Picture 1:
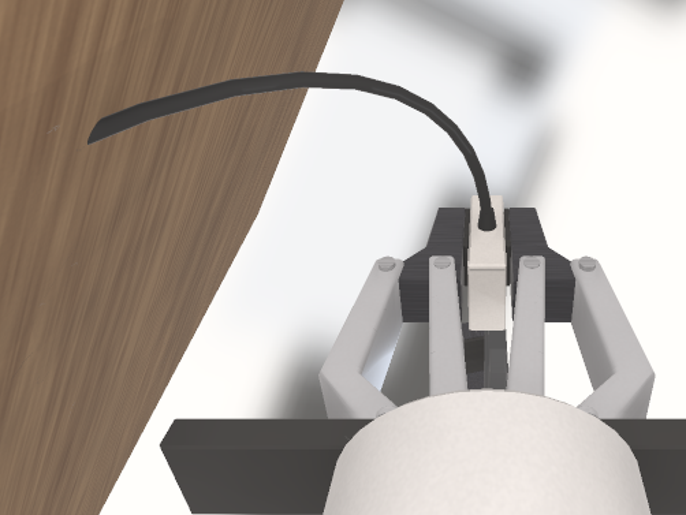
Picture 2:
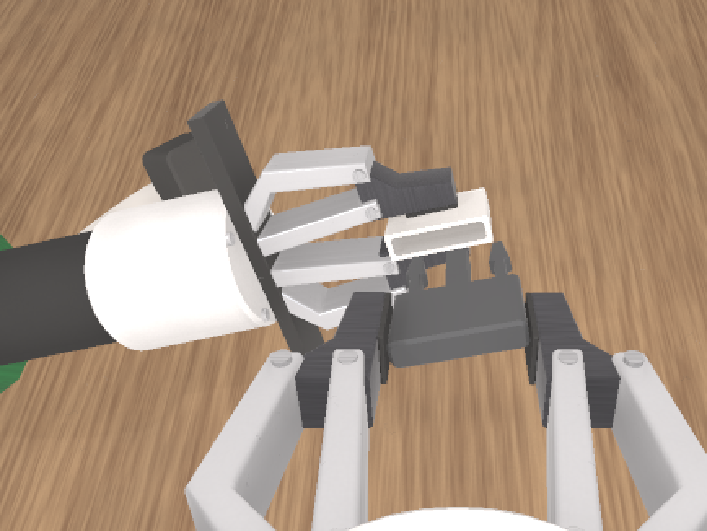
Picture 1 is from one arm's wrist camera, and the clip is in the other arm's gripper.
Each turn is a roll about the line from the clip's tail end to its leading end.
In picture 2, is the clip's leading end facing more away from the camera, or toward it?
Away
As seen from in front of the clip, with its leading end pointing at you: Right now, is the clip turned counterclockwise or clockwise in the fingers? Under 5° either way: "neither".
Clockwise
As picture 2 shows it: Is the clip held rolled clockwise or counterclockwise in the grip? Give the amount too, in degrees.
Counterclockwise, 12°
